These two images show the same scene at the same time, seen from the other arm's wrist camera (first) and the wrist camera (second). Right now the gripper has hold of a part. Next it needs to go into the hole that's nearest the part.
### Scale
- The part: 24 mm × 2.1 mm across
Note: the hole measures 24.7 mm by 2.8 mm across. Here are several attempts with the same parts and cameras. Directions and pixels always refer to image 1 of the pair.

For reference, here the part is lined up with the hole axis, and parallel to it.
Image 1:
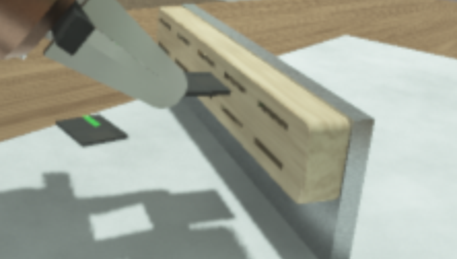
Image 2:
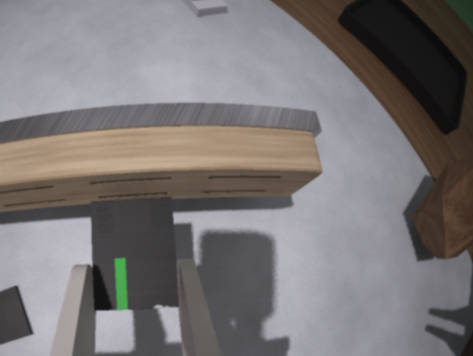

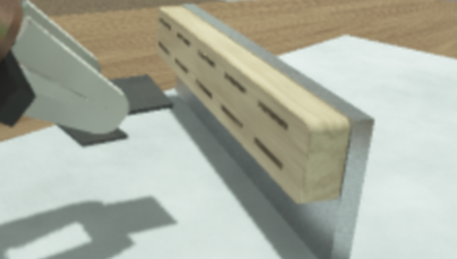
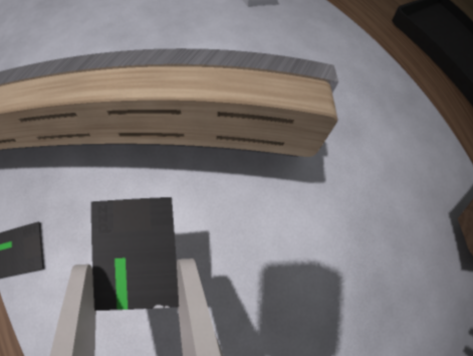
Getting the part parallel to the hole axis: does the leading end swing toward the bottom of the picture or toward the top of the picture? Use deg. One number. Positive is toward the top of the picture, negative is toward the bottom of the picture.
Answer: -7
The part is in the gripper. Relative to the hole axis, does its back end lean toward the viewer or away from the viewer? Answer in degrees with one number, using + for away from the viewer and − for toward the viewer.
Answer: -8
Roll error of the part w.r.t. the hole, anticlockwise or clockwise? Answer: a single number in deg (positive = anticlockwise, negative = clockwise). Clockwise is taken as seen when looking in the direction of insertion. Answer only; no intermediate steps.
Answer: -10
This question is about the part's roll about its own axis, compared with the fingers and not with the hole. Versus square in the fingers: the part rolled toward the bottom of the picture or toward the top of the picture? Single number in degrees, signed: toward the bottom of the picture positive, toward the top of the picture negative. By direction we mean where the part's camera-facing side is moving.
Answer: 0
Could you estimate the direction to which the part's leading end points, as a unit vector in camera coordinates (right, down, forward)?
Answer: [0.83, -0.14, 0.53]
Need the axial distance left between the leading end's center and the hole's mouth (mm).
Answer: 30.2 mm
